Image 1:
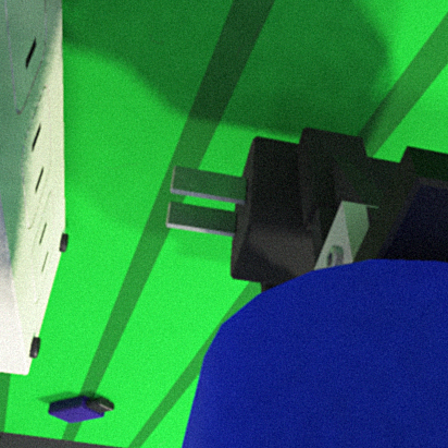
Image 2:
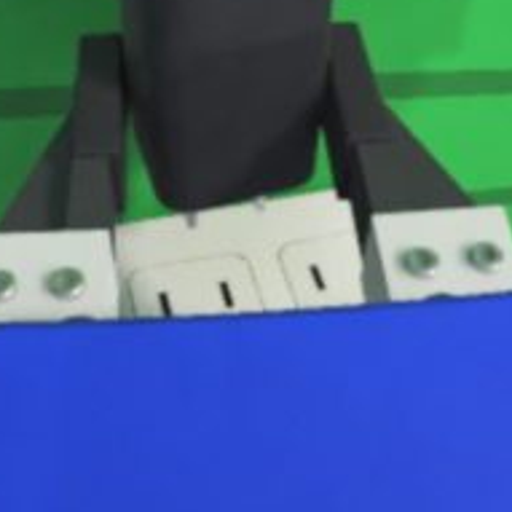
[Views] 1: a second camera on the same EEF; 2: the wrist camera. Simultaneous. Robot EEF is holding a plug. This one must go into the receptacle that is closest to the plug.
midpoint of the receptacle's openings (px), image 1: (38, 159)
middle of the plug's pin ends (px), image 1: (169, 197)
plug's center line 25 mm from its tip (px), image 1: (279, 214)
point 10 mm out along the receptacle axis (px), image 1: (88, 169)
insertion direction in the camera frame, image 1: [-0.96, -0.17, -0.23]
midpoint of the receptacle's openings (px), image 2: (196, 299)
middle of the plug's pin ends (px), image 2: (222, 208)
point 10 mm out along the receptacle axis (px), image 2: (197, 270)
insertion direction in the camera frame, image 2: [-0.01, 0.71, 0.70]
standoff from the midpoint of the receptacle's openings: 27.3 mm
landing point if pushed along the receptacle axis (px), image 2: (215, 295)
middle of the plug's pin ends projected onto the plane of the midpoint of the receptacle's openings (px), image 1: (39, 171)
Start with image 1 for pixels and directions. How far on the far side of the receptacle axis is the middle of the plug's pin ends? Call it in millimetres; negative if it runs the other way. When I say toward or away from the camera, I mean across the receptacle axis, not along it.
3.3
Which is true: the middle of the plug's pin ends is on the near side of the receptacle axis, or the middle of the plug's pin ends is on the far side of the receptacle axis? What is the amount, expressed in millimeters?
far side, 3.3 mm
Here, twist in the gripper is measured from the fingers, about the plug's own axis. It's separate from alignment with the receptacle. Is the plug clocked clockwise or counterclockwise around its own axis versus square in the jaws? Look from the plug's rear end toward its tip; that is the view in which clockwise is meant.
counterclockwise
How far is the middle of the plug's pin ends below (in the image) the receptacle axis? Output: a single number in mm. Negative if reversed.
2.4
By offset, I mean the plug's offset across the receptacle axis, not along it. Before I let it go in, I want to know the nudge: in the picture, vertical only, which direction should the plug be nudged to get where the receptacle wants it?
Up
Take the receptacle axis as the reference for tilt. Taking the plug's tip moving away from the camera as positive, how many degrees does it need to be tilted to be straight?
-2.3°
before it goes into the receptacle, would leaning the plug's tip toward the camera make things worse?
no
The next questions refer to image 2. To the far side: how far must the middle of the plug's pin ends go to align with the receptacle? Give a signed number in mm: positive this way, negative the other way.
-1.5
